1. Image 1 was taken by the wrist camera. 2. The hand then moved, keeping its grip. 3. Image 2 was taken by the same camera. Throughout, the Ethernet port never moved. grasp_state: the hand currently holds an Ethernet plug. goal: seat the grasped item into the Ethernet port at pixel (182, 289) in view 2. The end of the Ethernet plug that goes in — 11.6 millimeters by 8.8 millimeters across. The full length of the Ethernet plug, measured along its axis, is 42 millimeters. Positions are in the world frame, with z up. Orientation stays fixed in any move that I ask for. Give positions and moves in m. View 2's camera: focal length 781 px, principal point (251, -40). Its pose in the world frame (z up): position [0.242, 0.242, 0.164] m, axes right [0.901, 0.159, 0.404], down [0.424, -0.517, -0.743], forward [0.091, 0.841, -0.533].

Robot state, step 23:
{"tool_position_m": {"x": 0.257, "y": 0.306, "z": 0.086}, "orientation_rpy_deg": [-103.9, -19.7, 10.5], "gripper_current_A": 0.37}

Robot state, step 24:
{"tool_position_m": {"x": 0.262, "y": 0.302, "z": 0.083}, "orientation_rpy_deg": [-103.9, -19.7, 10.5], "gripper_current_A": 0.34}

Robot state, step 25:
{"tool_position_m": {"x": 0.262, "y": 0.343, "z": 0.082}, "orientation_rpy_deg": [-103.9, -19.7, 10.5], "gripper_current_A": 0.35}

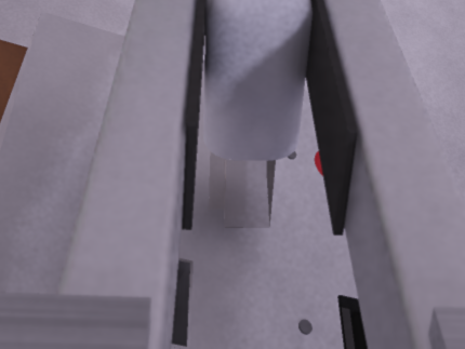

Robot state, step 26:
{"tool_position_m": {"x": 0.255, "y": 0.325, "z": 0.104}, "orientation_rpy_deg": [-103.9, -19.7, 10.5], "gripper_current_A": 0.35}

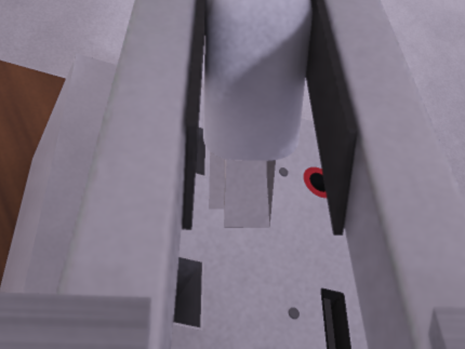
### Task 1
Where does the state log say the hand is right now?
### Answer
{"x": 0.255, "y": 0.325, "z": 0.104}
